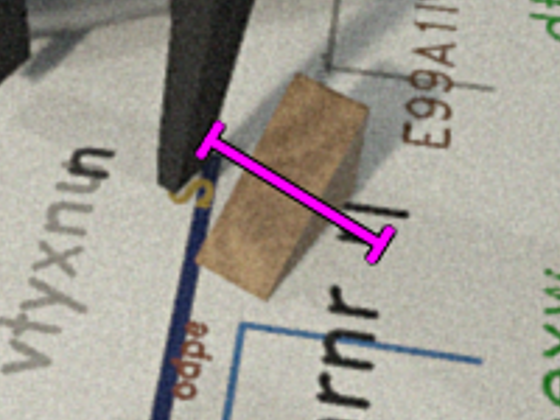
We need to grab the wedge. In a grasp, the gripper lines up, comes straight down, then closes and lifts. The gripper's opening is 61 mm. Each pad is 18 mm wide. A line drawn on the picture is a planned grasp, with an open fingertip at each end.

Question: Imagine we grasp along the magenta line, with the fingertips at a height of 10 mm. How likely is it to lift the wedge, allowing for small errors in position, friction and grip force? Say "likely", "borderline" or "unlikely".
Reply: likely
